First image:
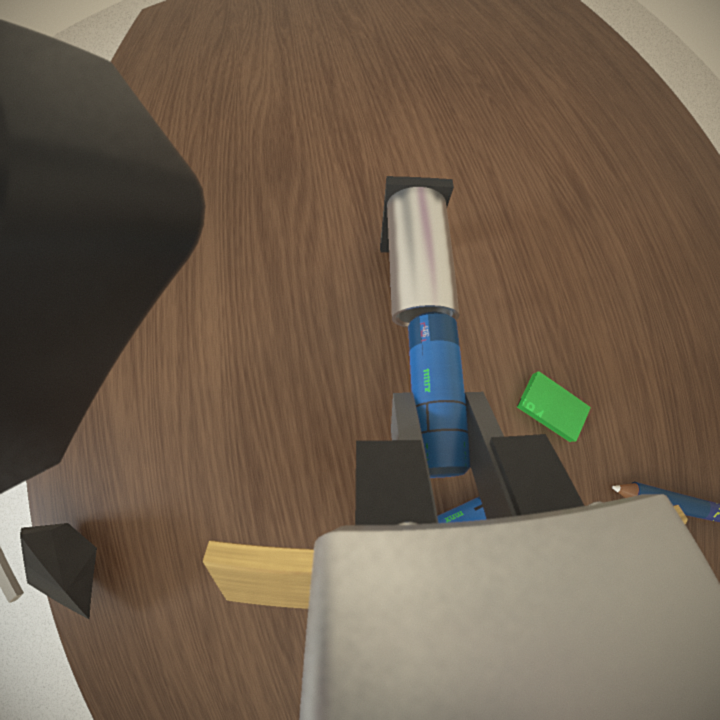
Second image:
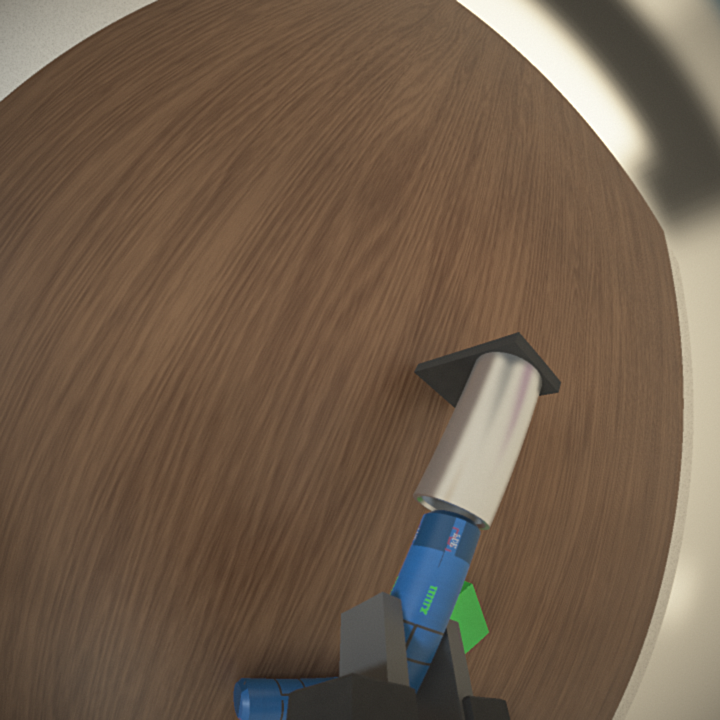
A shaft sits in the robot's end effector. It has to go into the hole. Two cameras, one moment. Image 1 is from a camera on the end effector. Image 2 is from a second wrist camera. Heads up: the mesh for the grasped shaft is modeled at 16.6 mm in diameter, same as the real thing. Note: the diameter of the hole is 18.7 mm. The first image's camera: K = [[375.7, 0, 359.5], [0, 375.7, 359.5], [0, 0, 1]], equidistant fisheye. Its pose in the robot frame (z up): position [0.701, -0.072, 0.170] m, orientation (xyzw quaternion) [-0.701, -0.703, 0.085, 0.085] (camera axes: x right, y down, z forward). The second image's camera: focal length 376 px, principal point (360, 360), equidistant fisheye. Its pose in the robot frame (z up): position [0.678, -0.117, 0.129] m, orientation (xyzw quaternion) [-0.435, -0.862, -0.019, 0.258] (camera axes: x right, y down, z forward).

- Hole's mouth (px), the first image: (425, 317)
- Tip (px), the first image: (432, 321)
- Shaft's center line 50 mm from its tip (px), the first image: (442, 472)
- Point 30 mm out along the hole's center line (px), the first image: (429, 406)
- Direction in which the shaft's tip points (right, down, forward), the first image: [0.00, -0.92, 0.39]
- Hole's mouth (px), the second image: (450, 512)
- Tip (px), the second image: (453, 519)
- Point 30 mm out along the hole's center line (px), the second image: (398, 611)
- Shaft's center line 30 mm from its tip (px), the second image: (412, 622)
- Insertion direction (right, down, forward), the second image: [0.48, -0.76, 0.43]
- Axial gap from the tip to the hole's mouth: 1 mm
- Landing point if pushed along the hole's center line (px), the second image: (455, 516)
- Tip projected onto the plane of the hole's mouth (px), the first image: (431, 318)
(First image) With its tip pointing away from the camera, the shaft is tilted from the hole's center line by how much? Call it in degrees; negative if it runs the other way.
9
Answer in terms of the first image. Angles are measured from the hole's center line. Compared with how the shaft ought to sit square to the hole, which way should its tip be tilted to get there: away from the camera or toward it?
Toward it
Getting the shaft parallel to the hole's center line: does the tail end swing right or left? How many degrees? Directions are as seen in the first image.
Left, 1°
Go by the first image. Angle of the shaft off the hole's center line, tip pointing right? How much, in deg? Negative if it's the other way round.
-1
